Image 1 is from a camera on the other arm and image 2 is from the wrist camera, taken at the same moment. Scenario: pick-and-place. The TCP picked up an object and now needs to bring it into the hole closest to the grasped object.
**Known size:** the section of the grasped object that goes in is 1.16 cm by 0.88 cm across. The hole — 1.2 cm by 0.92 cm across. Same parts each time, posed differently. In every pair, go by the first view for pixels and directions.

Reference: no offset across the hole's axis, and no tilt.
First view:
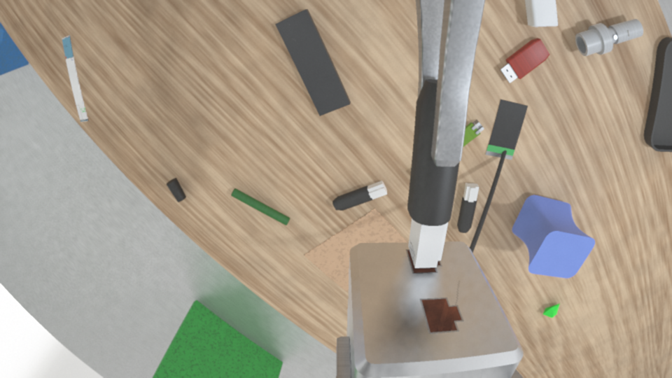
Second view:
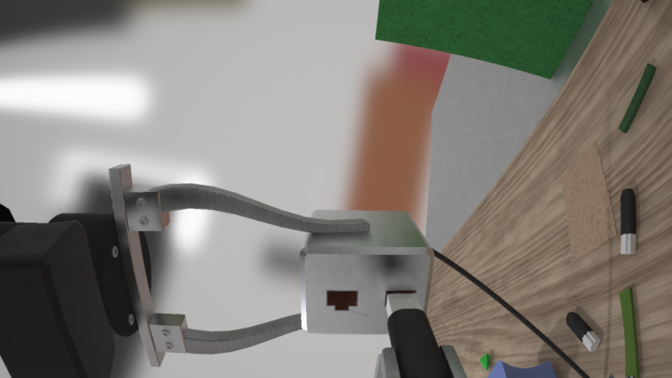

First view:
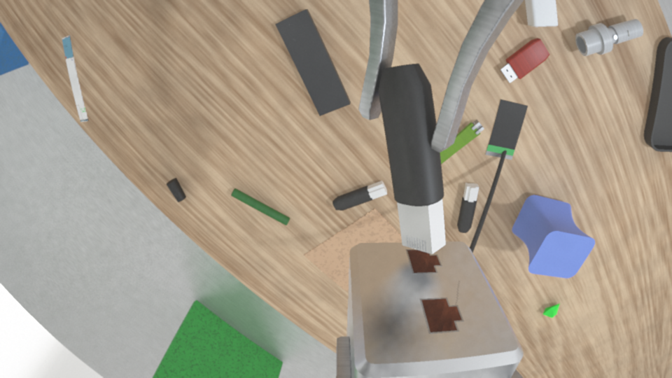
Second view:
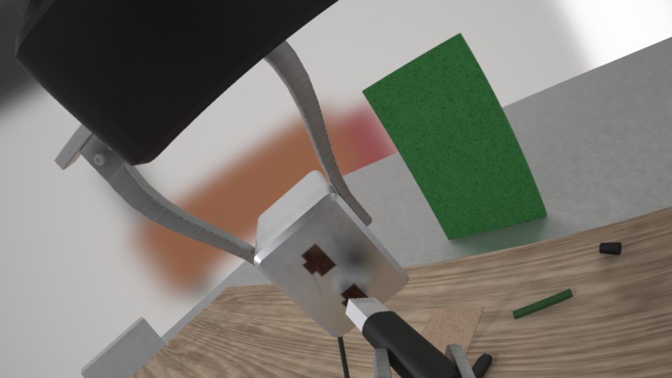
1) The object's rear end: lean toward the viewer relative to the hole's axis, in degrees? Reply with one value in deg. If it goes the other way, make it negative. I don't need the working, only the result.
-5
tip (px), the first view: [423, 245]
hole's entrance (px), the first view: [421, 260]
